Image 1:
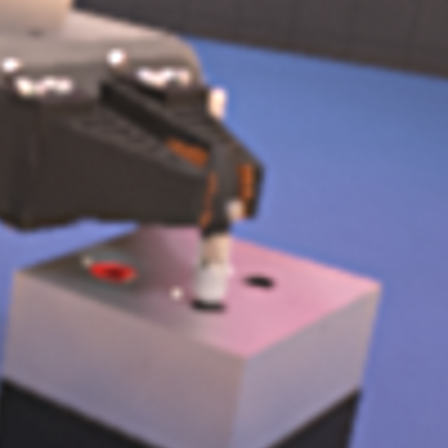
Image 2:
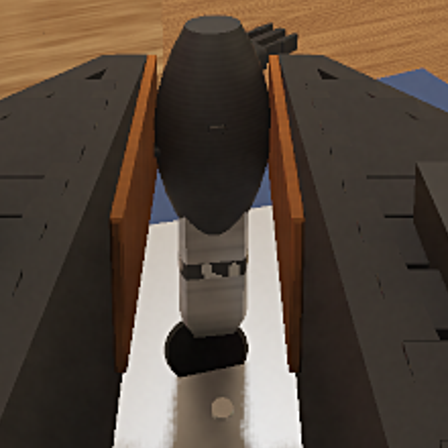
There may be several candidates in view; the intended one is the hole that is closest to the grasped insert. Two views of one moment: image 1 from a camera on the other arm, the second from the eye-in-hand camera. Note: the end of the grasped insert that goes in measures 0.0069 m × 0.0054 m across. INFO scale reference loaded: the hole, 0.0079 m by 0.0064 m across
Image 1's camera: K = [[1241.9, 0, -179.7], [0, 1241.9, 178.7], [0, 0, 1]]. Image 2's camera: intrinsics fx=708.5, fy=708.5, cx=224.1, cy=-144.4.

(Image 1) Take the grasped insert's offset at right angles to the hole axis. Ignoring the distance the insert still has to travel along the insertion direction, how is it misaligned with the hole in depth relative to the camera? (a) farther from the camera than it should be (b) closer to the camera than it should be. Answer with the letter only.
b

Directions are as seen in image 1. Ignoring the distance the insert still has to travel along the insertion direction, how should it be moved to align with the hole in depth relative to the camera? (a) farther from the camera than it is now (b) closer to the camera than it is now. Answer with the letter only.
a

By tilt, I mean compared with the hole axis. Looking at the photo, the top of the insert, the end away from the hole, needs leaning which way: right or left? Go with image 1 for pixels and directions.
right

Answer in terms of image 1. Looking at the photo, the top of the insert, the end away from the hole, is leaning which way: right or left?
left

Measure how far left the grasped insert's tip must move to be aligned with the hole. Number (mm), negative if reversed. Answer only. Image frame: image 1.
0

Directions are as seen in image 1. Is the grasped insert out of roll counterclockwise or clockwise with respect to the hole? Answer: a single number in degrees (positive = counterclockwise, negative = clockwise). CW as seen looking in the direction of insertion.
-7

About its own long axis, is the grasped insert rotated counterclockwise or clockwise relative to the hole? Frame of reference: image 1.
Clockwise

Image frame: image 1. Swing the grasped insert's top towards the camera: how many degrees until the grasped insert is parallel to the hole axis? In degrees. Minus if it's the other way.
+3

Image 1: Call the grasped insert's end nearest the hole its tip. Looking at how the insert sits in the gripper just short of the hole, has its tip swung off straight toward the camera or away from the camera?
Its tip has swung 3° toward the camera.
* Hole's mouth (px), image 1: (206, 304)
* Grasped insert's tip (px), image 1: (208, 298)
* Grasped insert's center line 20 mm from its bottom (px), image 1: (216, 210)
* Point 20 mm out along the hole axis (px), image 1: (220, 218)
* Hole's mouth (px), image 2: (206, 347)
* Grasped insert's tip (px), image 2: (213, 323)
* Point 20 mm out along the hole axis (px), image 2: (205, 168)
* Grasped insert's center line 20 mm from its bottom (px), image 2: (213, 157)
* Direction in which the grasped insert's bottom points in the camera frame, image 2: [0.00, 0.96, 0.26]
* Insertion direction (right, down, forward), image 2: [0.00, 0.98, 0.17]
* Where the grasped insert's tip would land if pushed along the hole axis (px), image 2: (213, 339)
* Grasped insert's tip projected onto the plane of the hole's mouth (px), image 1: (207, 306)
